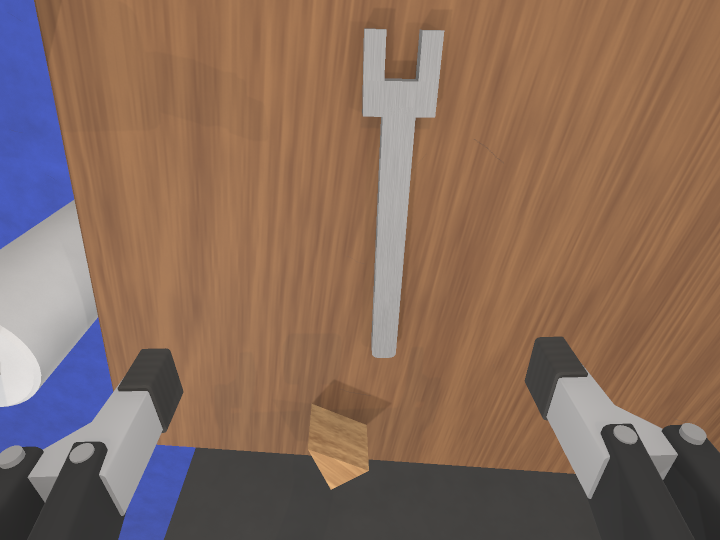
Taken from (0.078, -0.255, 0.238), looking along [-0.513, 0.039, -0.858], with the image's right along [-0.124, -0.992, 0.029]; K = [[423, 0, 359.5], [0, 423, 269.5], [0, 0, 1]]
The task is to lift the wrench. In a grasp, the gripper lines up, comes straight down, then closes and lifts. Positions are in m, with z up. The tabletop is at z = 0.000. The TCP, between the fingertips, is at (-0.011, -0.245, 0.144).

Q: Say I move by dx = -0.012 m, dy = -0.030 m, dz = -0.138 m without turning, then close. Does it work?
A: Yes.

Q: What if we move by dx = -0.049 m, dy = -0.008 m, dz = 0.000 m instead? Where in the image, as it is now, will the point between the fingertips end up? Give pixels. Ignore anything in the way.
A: (394, 463)

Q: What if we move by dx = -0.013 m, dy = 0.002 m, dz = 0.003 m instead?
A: (353, 403)

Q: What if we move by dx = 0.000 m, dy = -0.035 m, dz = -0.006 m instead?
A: (466, 339)

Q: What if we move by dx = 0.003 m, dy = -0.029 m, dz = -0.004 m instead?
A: (447, 337)

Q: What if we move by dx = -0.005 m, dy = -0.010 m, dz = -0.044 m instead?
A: (378, 292)

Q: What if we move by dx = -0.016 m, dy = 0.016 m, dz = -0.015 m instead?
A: (314, 373)

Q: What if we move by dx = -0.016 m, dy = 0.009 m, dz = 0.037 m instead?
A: (331, 524)

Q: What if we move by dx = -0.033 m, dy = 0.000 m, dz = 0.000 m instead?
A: (367, 436)
